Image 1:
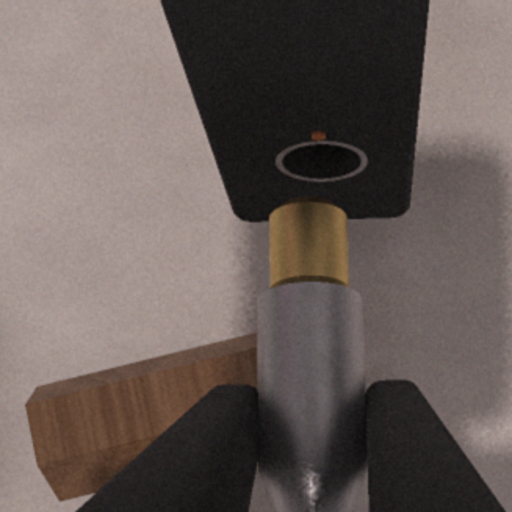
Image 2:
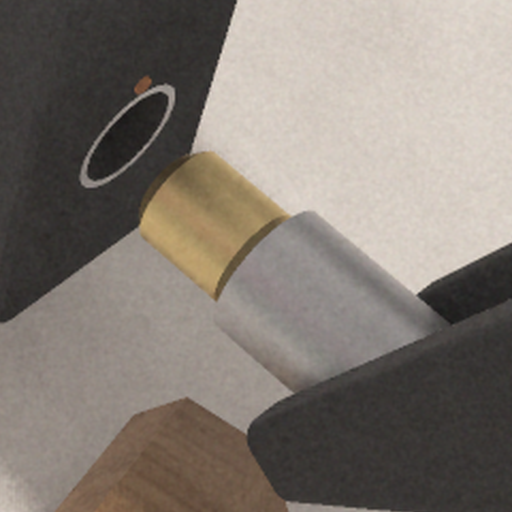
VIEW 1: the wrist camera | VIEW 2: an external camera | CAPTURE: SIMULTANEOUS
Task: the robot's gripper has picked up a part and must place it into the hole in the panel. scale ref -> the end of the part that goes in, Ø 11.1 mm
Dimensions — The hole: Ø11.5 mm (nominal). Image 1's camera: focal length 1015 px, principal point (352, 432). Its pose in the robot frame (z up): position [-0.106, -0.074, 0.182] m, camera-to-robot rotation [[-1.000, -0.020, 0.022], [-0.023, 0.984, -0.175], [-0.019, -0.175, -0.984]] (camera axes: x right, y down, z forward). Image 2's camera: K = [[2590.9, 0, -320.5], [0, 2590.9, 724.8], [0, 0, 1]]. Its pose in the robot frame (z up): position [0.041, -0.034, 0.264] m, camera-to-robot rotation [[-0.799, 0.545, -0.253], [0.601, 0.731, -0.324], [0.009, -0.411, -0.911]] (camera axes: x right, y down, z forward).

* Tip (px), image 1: (308, 208)
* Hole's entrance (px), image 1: (321, 161)
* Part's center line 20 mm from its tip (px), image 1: (310, 342)
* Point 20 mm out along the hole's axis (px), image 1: (324, 294)
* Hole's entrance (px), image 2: (127, 136)
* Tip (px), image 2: (167, 186)
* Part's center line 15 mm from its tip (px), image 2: (273, 276)
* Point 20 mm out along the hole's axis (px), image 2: (263, 261)
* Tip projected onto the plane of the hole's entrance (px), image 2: (115, 138)
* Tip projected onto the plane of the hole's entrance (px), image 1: (307, 158)
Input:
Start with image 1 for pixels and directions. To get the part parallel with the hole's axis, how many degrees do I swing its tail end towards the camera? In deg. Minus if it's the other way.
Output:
-3
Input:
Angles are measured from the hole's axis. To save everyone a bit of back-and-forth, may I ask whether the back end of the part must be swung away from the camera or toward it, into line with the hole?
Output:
Away
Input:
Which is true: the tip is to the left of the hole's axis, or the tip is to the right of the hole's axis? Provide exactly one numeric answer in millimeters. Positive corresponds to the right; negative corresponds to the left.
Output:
-2.1
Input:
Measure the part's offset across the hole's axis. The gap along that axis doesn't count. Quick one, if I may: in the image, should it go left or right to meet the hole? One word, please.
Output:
right
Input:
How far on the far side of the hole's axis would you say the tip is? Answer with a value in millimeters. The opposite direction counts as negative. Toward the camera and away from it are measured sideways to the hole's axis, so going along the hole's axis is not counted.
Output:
-1.3
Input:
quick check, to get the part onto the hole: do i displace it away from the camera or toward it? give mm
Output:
away from the camera, 1.3 mm
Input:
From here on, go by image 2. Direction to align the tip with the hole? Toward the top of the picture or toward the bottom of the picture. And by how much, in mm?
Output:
0.9 mm up
